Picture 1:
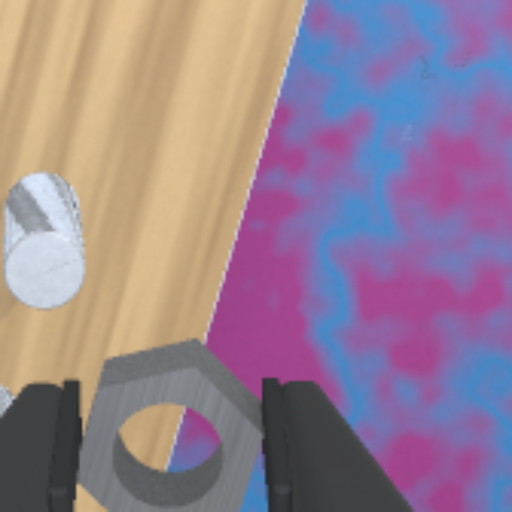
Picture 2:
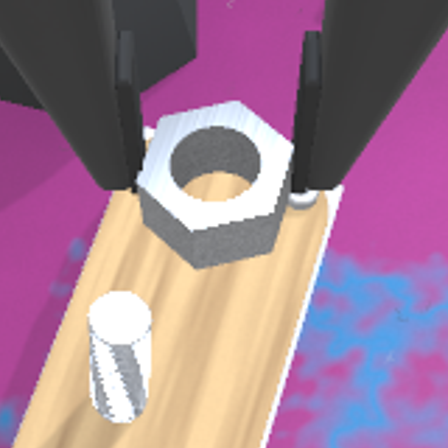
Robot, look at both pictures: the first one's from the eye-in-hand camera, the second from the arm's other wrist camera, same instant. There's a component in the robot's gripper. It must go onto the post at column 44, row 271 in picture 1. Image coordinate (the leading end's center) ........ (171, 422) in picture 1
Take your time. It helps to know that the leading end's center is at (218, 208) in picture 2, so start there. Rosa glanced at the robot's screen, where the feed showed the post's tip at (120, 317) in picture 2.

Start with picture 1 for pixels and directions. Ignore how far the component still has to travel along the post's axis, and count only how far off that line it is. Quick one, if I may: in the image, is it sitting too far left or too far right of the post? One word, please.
right
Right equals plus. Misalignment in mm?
9.1 mm
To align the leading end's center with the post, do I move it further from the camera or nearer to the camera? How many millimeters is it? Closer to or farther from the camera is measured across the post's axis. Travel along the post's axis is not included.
4.7 mm nearer
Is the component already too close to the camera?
No
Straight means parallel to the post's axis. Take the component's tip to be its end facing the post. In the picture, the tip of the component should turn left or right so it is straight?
left
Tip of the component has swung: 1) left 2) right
2
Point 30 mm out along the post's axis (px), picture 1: (49, 386)
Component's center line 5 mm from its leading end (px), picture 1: (168, 447)
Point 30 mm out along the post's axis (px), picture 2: (120, 164)
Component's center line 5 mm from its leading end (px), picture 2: (216, 176)
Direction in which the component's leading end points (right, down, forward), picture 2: [0.04, 0.36, 0.93]
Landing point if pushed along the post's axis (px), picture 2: (197, 348)
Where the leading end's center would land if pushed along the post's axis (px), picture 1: (146, 305)
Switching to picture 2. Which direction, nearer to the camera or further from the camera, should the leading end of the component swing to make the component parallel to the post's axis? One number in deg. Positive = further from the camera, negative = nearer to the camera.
+0.2
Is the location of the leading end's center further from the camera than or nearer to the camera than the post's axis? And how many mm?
3.3 mm nearer
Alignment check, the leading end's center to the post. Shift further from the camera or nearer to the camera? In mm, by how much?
3.3 mm further
